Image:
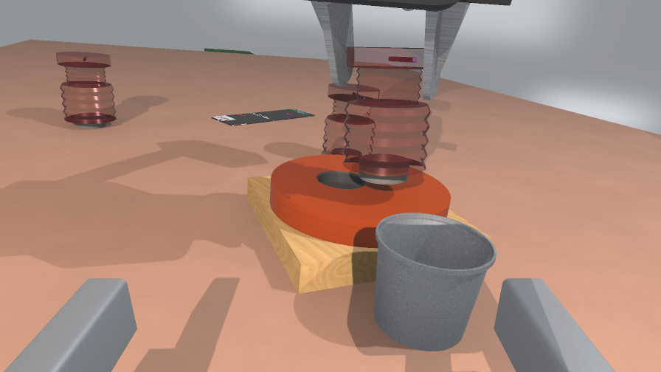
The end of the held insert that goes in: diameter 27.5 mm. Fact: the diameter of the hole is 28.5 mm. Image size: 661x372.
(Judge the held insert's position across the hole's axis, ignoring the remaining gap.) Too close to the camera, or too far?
Too close.
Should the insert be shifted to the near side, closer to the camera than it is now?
No
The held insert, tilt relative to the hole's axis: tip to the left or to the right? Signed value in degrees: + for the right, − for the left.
5
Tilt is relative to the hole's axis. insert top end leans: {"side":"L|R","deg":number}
{"side":"L","deg":5}
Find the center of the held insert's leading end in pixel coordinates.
(383, 177)
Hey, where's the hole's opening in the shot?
(341, 179)
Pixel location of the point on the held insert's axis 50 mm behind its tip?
(388, 84)
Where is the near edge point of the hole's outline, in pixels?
(339, 187)
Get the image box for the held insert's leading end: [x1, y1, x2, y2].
[359, 171, 407, 184]
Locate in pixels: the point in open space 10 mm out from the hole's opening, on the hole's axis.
(343, 163)
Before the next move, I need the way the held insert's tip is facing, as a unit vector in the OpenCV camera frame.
[-0.02, 0.95, 0.31]
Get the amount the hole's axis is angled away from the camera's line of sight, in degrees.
70 degrees
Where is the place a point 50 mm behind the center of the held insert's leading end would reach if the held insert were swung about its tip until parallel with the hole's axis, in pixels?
(396, 85)
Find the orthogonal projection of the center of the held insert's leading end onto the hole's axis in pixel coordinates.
(343, 163)
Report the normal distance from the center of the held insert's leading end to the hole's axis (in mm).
28.0 mm
